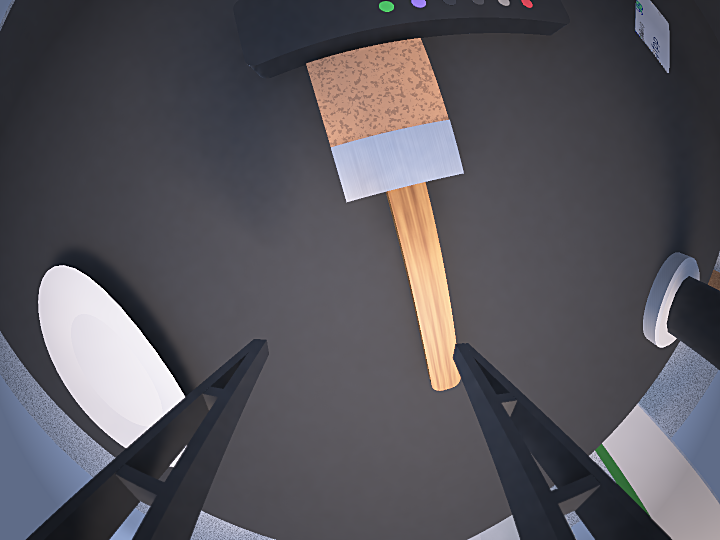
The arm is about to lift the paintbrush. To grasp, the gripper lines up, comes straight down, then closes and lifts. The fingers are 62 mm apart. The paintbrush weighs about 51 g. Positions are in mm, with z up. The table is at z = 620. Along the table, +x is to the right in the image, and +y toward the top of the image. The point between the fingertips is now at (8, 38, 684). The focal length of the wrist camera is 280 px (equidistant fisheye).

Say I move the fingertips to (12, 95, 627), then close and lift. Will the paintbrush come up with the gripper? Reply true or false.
false
